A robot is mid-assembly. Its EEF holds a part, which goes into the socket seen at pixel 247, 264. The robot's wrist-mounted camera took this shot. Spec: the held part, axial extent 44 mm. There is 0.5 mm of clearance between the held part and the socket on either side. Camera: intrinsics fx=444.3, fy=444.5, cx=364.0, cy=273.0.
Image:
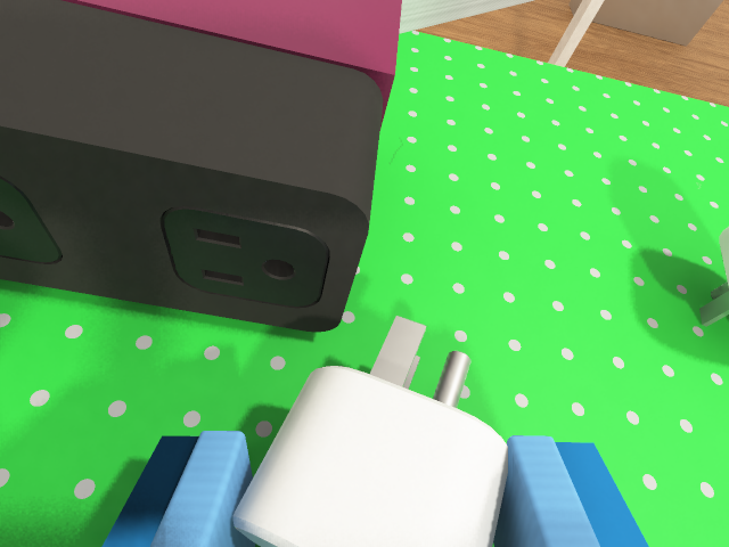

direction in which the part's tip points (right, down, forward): [0.39, -0.72, 0.58]
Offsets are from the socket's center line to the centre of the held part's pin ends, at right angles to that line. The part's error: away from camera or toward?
Away from the camera.
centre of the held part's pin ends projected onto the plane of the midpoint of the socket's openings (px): (432, 321)
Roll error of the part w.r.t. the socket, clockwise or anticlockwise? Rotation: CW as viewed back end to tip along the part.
anticlockwise
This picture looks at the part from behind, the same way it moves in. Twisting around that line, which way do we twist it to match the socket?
Clockwise.
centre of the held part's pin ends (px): (432, 346)
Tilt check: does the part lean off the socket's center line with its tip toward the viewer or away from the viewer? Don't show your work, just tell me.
away
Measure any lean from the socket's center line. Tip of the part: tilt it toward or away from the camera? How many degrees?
Toward, 1.6°
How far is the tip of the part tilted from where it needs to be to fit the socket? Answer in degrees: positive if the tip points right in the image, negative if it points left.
+18.1°
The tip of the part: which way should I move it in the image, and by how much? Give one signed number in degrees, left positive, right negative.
18.1°
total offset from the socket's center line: 40.4 mm
